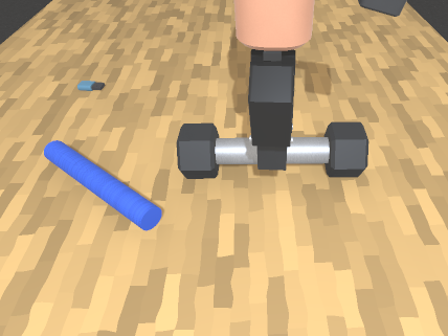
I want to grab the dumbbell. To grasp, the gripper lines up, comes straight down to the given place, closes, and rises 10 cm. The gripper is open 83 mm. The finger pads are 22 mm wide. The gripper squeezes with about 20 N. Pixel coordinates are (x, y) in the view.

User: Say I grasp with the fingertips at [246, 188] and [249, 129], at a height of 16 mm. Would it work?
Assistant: Yes
